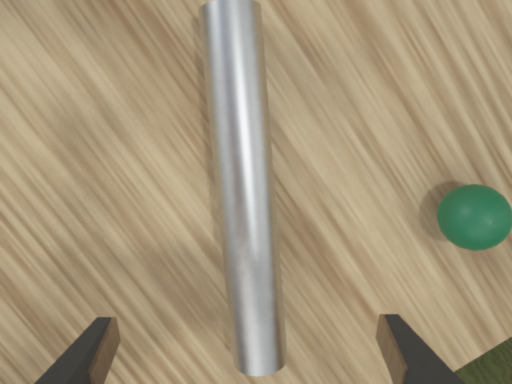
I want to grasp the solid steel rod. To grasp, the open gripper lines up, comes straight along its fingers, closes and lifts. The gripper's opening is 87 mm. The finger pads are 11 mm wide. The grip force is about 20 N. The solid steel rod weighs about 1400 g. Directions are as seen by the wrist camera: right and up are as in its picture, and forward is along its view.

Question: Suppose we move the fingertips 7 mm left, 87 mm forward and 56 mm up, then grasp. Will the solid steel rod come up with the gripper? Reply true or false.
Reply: false
